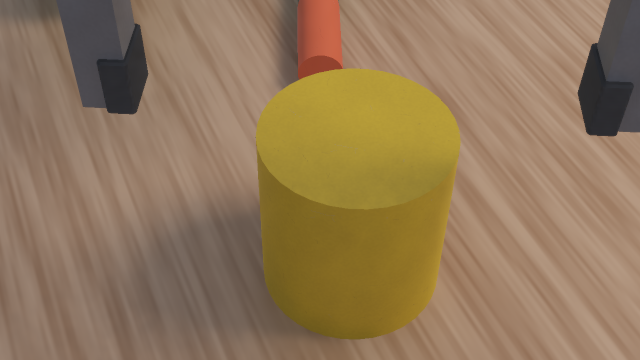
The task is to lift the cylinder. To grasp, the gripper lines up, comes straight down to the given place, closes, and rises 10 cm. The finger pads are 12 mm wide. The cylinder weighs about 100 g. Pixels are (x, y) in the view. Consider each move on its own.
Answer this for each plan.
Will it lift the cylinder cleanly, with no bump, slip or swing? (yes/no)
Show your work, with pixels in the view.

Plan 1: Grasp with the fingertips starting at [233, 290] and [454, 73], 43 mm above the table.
Way in: clear.
The fingers overlap it by 12 mm from their tips.
Width at the pads: 51 mm
Once gripped, the pads press on it head-on.
Weight: about 100 g
Center of mass: [353, 204], 1 mm horizontally from the middle of where it's gripped
The pads can hold that.
Answer: yes

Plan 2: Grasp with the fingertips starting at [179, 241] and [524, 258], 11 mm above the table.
Way in: clear.
The fingers overlap it by 43 mm from their tips.
Width at the pads: 51 mm
Once gripped, the pads press on it head-on.
Weight: about 100 g
Center of mass: [353, 204], 3 mm horizontally from the middle of where it's gripped
The pads can hold that.
Answer: yes

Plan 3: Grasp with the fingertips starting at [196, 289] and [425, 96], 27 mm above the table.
Way in: clear.
The fingers overlap it by 27 mm from their tips.
Width at the pads: 49 mm
Once gripped, the pads press on it about 10° from head-on.
Weight: about 100 g
Center of mass: [353, 204], 12 mm horizontally from the middle of where it's gripped
The pads can hold that.
Answer: yes

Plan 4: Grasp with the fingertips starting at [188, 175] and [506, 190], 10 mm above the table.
Way in: clear.
The fingers overlap it by 45 mm from their tips.
They meet a corner or a slope.
That's too steep for friction to hold.
Answer: no

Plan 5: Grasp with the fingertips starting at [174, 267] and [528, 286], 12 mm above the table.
Way in: clear.
The fingers overlap it by 43 mm from their tips.
Width at the pads: 49 mm
Once gripped, the pads press on it about 15° from head-on.
Weight: about 100 g
Center of mass: [353, 204], 13 mm horizontally from the middle of where it's gripped
The pads can hold that.
Answer: yes

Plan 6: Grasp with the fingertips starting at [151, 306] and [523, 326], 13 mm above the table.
Way in: clear.
The fingers overlap it by 41 mm from their tips.
They only catch its edge, so the first finger pushes it aside.
Answer: no

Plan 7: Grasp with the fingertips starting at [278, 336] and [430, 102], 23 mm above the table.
Way in: clear.
The fingers overlap it by 31 mm from their tips.
Width at the pads: 51 mm
Once gripped, the pads press on it head-on.
Weight: about 100 g
Center of mass: [353, 204], 1 mm horizontally from the middle of where it's gripped
The pads can hold that.
Answer: yes
